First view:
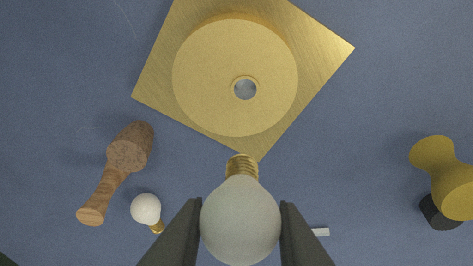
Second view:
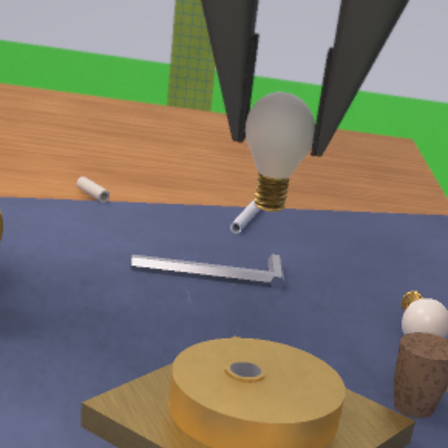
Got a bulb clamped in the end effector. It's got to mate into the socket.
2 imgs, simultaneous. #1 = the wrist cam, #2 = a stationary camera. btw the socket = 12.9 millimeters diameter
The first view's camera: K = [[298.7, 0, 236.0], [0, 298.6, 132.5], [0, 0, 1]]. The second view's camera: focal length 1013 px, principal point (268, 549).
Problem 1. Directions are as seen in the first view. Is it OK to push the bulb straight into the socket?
Yes. It's lined up and straight, so push it straight in.
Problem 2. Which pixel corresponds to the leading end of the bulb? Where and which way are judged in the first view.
(242, 165)
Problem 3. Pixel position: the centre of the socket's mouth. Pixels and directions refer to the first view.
(245, 89)
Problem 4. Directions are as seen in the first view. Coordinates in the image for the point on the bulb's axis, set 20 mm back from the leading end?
(240, 205)
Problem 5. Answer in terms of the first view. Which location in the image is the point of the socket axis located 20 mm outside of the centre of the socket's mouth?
(244, 106)
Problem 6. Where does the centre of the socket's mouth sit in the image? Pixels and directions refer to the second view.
(245, 369)
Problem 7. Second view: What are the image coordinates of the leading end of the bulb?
(269, 206)
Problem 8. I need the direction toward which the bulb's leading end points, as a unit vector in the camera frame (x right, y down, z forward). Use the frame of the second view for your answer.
[-0.14, 0.79, 0.60]
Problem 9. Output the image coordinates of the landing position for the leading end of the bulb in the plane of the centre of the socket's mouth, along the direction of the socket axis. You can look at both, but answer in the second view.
(245, 369)
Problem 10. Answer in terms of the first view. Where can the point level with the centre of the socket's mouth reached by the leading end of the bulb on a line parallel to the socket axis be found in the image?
(245, 89)
